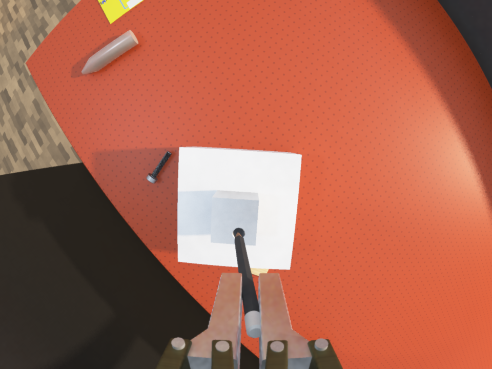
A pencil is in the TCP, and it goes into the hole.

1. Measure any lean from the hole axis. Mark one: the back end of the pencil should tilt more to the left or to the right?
left

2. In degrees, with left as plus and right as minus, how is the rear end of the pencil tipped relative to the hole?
-6.6°

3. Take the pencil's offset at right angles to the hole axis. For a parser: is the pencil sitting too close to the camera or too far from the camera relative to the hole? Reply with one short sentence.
It is too close to the camera.

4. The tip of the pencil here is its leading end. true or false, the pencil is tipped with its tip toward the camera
true

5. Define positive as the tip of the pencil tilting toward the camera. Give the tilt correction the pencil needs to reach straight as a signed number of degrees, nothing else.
-1.8
